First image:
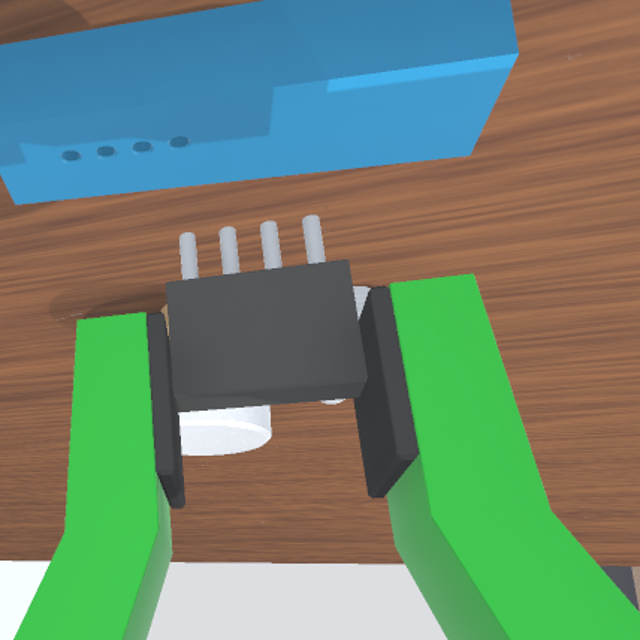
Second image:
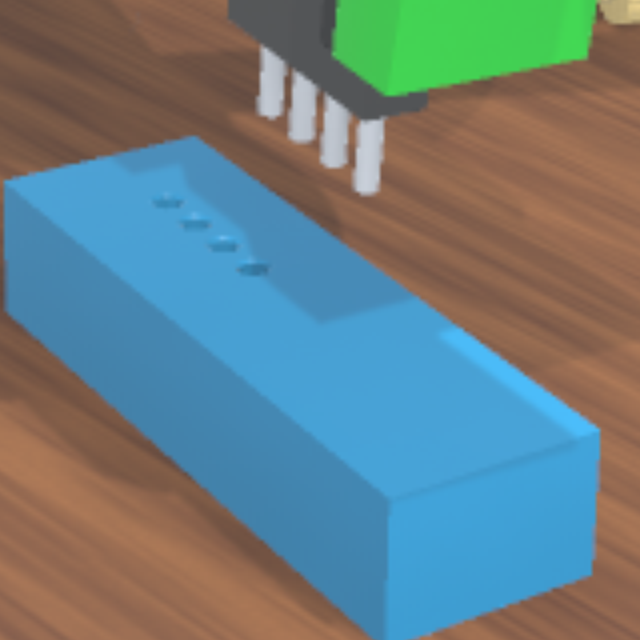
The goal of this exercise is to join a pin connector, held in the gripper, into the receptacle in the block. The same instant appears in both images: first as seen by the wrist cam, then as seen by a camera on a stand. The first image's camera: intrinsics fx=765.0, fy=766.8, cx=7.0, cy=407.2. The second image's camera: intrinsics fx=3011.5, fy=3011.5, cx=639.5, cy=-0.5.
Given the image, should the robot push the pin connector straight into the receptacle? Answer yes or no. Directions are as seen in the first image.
No. Swing the pin connector's tail end 3° left and 2° away from the camera, pivoting on its leading end. Move the pin connector 16.1 mm left and 1.7 mm away from the camera. Then push it straight in.
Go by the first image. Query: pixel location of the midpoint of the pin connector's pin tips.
(247, 228)
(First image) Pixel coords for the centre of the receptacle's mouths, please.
(123, 150)
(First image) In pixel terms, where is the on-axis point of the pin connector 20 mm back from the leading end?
(264, 372)
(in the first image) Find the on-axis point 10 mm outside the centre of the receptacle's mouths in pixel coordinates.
(123, 213)
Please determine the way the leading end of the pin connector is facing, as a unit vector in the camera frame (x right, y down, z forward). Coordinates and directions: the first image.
[0.00, -0.94, 0.33]
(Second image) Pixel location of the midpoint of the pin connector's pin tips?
(316, 149)
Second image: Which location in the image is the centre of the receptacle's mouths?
(209, 233)
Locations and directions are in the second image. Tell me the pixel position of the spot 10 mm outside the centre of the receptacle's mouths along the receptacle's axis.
(210, 130)
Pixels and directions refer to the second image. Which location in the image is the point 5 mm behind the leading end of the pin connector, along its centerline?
(321, 95)
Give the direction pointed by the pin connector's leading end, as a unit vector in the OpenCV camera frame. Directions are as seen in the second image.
[-0.12, 0.91, 0.39]
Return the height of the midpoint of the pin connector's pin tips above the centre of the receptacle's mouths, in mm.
14.4 mm
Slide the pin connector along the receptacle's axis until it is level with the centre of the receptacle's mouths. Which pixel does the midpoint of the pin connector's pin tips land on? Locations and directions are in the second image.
(313, 304)
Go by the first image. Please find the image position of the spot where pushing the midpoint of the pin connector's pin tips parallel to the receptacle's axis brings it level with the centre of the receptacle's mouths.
(243, 132)
